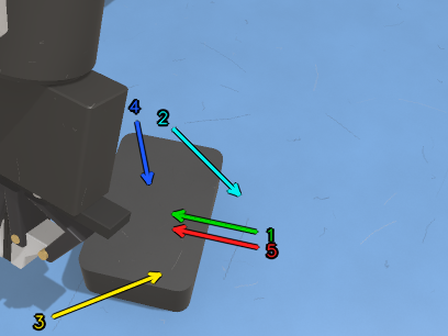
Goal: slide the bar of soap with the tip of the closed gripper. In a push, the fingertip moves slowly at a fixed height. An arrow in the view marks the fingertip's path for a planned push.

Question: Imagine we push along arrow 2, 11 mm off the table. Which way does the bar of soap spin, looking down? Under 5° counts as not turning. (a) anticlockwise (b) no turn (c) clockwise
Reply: c
